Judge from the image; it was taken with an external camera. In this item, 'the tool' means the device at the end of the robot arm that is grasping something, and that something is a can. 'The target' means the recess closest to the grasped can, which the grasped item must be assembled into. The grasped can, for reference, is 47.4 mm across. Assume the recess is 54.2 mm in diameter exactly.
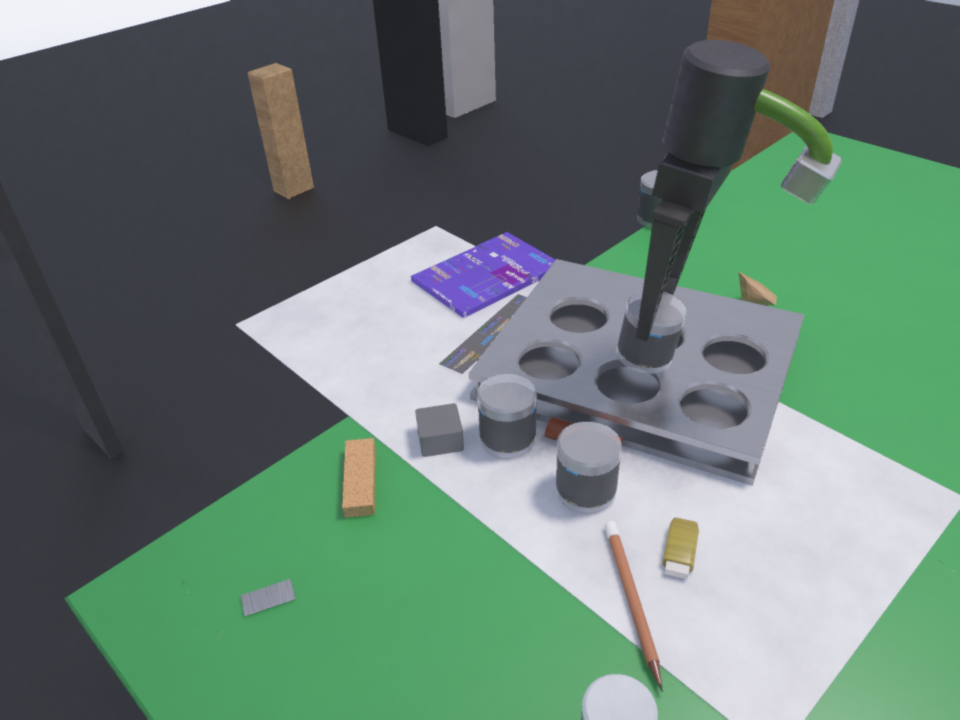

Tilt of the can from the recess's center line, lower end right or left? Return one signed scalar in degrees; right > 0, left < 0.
-7
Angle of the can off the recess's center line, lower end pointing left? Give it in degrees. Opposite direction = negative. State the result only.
7
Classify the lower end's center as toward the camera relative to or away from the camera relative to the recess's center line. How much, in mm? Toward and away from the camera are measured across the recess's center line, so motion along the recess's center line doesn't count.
away, 15.9 mm
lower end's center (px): (643, 356)
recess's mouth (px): (628, 380)
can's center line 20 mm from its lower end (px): (648, 338)
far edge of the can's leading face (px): (645, 340)
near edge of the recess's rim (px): (625, 401)
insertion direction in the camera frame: [0.04, 0.78, 0.63]
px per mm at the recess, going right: 1.2
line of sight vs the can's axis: 50°
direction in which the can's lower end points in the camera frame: [-0.07, 0.74, 0.67]
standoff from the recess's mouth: 15.3 mm
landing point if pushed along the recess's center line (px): (641, 369)
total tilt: 7°
